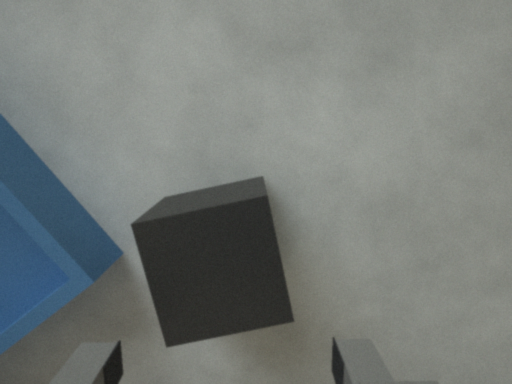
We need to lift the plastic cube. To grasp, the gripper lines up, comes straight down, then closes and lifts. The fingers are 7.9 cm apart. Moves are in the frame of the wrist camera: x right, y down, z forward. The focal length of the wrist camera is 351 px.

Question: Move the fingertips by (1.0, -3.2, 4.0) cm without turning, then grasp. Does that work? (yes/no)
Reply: no

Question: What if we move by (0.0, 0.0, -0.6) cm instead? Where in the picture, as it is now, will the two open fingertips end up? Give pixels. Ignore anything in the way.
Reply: (115, 365) and (335, 362)

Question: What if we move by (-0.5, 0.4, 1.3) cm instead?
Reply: (120, 351) and (312, 348)

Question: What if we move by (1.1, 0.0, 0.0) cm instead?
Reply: (151, 356) and (360, 354)

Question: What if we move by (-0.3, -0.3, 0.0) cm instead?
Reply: (113, 350) and (322, 347)

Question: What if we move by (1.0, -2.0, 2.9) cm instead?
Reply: (168, 283) and (340, 281)

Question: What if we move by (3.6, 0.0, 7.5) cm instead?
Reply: (231, 296) and (365, 295)

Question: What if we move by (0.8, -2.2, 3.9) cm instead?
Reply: (168, 273) and (330, 271)
